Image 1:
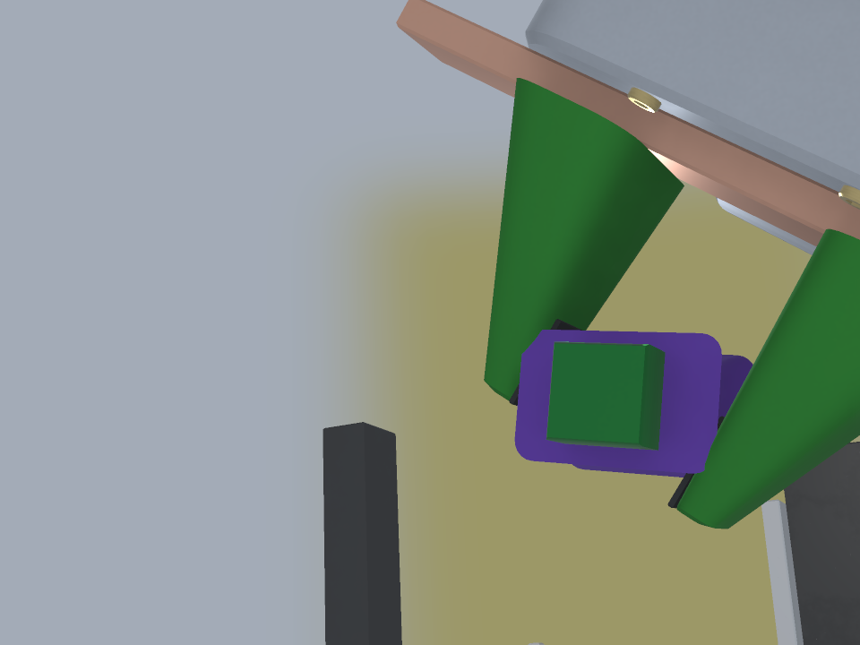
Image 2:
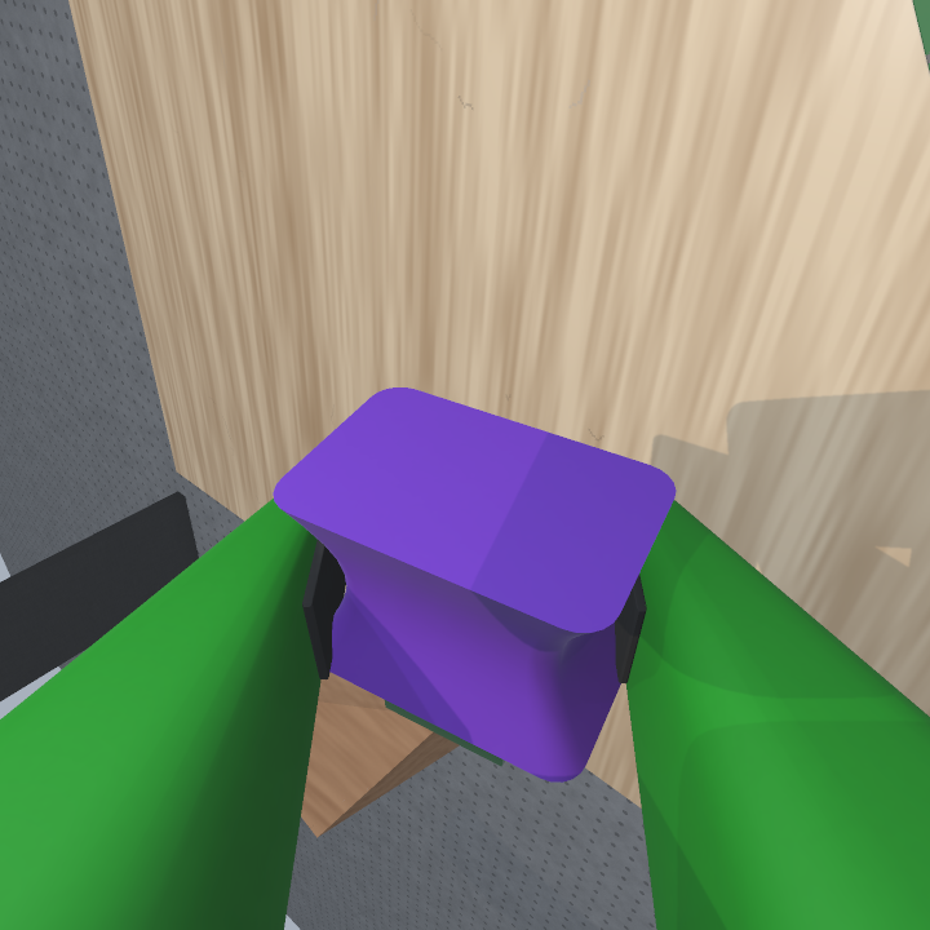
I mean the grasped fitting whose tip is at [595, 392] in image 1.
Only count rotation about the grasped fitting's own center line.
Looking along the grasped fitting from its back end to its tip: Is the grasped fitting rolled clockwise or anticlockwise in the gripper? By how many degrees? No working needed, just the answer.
Clockwise, 27.4°
